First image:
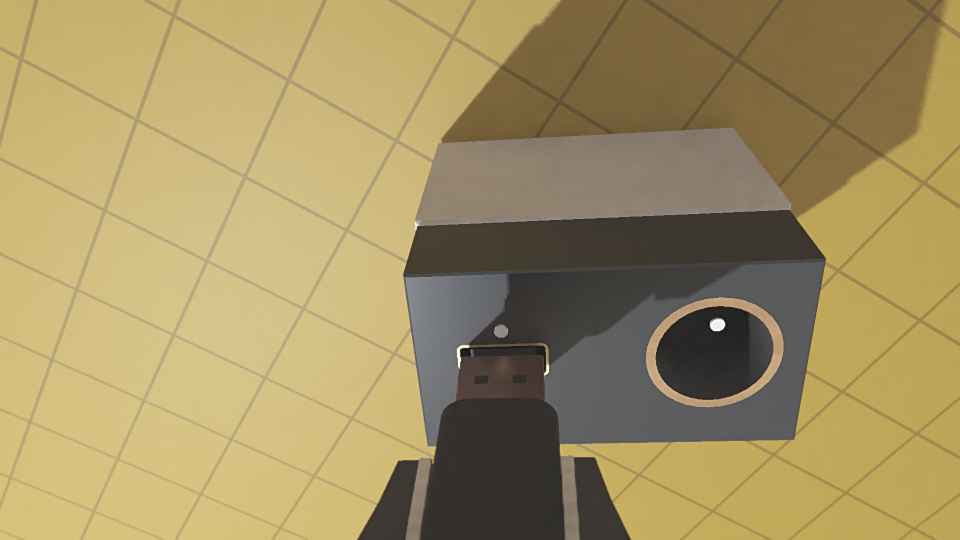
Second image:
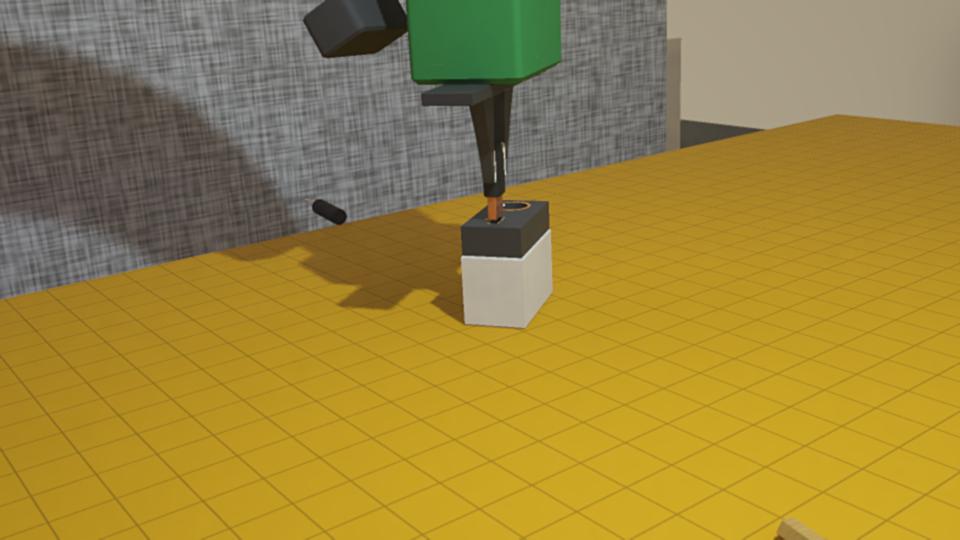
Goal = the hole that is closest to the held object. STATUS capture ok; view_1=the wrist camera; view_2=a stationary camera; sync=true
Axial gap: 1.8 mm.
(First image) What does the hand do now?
It's lined up and straight, so slide it straight in.
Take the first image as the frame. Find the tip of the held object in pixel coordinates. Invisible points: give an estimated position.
(502, 367)
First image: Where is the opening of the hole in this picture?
(503, 360)
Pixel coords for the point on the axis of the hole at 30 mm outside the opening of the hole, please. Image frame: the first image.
(496, 519)
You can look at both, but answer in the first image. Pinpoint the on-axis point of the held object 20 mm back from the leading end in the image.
(497, 466)
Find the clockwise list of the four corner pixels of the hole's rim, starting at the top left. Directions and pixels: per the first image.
(459, 347), (545, 345), (546, 373), (462, 375)
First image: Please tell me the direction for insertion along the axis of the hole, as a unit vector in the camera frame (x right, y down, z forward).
[0.05, -0.49, 0.87]
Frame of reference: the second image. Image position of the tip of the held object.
(495, 216)
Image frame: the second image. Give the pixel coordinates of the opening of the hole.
(496, 220)
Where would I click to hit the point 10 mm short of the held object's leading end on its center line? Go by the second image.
(494, 198)
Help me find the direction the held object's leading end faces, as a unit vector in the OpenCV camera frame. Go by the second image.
[0.05, 0.95, 0.31]
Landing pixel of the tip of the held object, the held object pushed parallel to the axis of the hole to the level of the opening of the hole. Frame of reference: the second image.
(496, 220)
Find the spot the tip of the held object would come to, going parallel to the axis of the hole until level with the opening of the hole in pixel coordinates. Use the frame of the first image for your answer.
(503, 360)
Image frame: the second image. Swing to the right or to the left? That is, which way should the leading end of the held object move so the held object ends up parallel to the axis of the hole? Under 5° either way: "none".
none
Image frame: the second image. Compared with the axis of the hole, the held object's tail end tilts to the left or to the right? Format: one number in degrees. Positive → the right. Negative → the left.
0
